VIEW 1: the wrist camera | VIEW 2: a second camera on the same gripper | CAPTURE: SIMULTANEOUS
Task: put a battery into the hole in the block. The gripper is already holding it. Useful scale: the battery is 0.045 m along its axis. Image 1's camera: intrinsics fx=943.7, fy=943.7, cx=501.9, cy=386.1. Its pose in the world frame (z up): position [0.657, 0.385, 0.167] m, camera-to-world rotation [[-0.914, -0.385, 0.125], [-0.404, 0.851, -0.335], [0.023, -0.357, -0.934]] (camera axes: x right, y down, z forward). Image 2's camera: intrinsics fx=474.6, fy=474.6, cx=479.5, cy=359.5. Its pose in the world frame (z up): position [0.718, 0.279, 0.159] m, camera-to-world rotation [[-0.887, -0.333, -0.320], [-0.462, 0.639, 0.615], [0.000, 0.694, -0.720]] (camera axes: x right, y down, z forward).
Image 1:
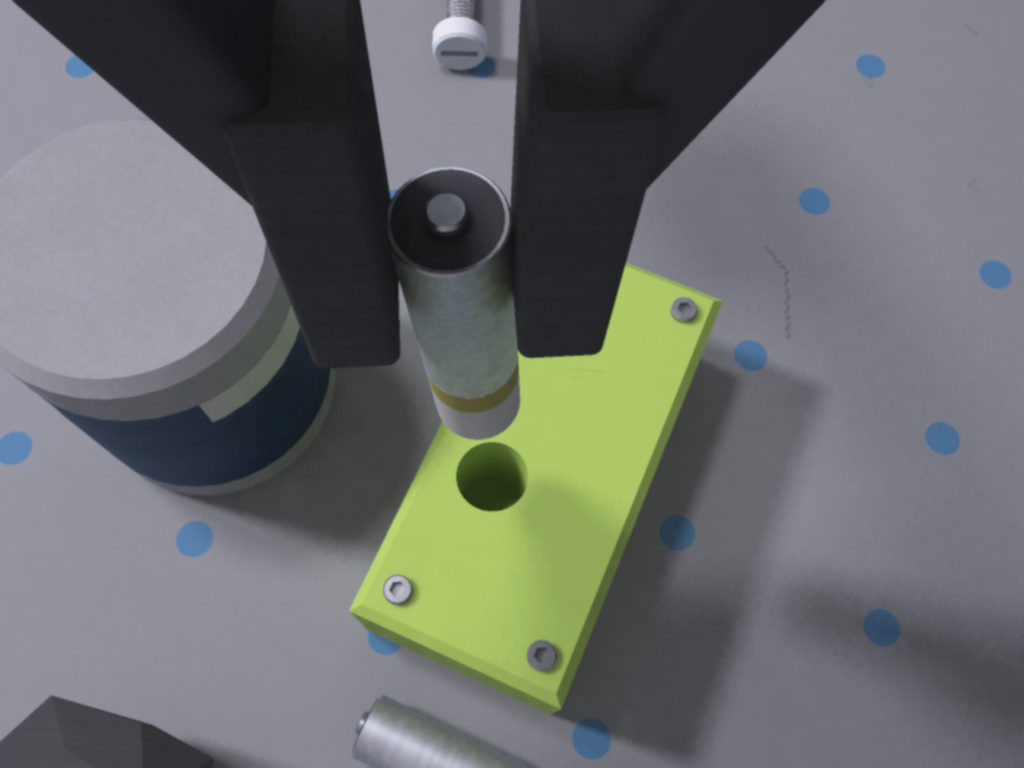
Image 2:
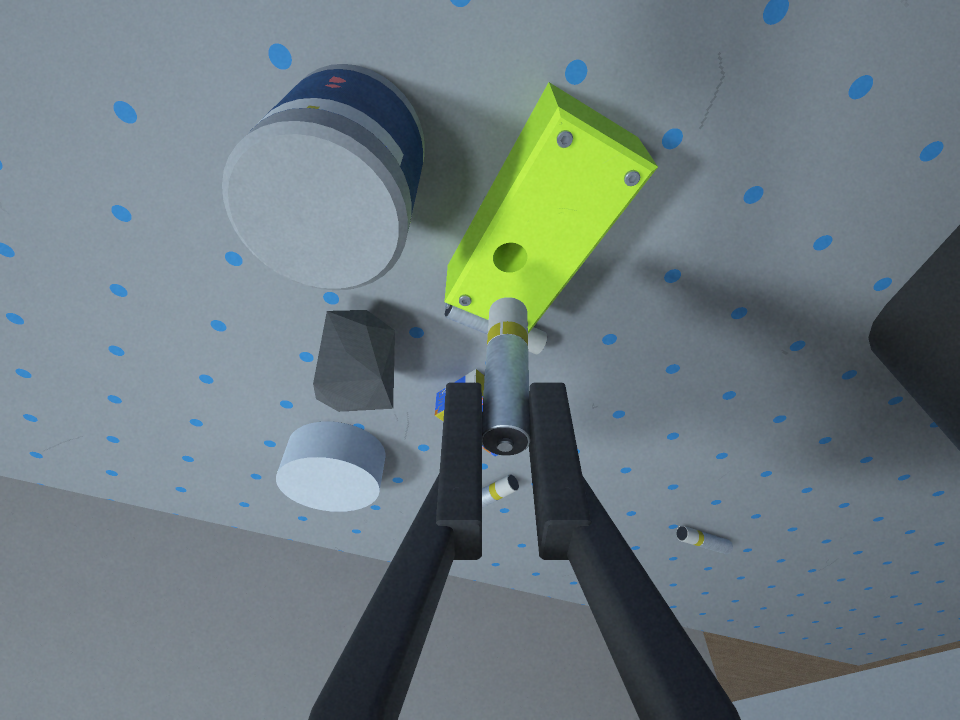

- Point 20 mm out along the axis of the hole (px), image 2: (513, 294)
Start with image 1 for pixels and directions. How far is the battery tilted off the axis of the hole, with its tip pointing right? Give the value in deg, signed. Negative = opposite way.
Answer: +3.3
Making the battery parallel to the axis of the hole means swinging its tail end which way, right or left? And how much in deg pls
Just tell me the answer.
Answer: 3.3° right
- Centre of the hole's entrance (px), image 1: (492, 476)
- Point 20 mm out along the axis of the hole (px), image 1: (493, 436)
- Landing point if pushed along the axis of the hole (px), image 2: (504, 253)
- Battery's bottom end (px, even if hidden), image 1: (478, 401)
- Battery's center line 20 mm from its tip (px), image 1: (467, 336)
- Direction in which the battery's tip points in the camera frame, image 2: [0.06, -0.69, 0.72]
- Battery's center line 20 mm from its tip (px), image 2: (507, 362)
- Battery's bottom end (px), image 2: (508, 311)
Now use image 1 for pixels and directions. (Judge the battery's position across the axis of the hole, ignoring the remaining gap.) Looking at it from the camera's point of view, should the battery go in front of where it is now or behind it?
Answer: front
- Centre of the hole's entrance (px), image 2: (510, 257)
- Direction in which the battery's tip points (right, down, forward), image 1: [0.03, 0.35, 0.93]
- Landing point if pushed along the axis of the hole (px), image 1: (478, 467)
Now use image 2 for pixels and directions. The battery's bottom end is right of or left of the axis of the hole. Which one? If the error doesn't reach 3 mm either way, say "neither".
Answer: neither
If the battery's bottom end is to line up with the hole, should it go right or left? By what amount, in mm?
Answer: 1.8 mm right
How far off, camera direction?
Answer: 1.7 mm too close to the camera.
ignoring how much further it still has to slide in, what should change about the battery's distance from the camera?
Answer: make it farther
